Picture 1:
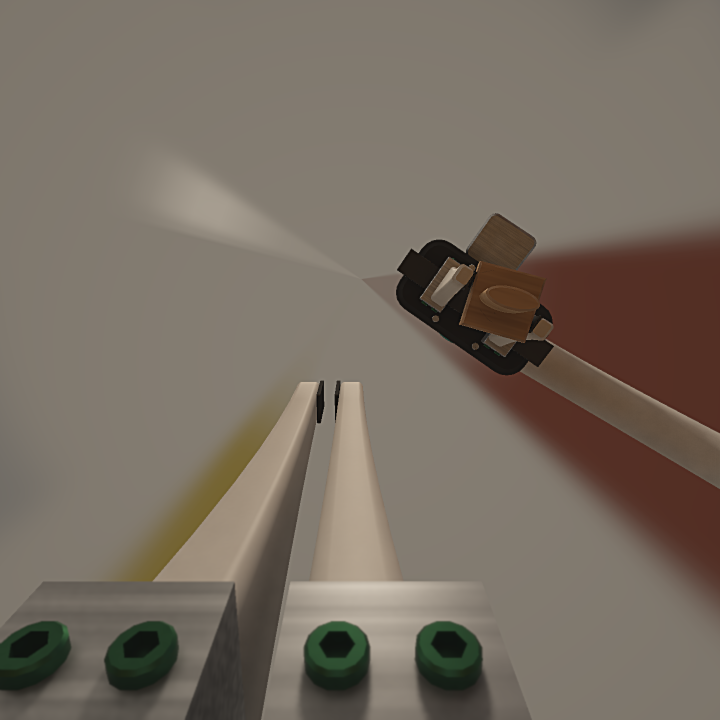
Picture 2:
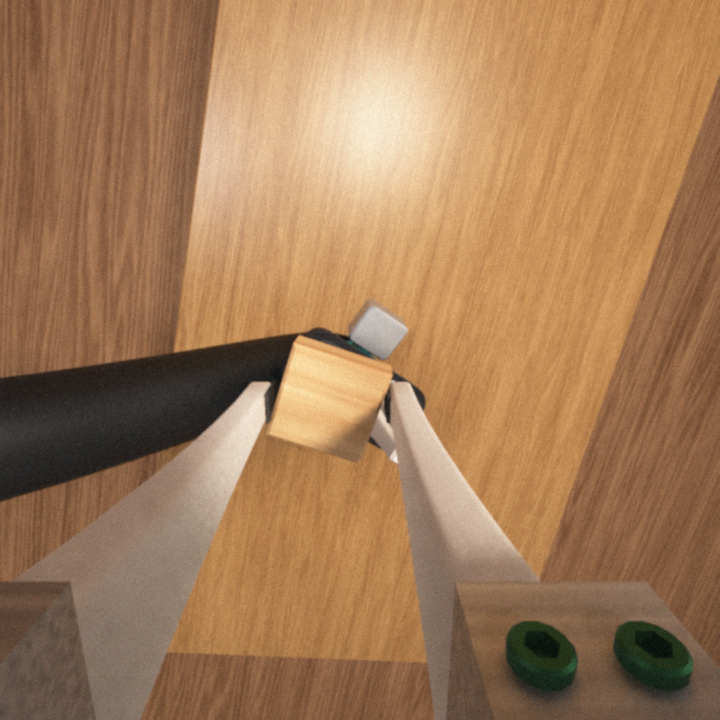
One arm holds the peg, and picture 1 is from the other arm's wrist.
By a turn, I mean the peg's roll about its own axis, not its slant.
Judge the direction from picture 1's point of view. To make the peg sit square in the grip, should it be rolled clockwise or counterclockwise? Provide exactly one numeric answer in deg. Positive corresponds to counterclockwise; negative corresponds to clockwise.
-18

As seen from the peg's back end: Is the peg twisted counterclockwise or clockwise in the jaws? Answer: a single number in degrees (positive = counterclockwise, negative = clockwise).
-18

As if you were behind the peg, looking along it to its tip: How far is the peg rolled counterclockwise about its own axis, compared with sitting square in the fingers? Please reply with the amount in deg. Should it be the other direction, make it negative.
-18

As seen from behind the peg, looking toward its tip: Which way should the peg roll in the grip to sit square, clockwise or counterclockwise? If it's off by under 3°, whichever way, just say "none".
counterclockwise
